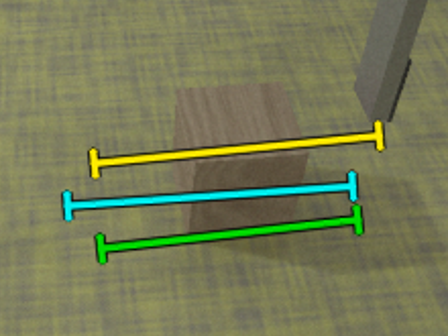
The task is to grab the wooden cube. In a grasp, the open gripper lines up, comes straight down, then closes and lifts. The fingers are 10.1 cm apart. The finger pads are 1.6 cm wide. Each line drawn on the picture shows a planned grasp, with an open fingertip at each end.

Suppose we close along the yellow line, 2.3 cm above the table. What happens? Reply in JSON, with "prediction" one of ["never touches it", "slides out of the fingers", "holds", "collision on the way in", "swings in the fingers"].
{"prediction": "holds"}
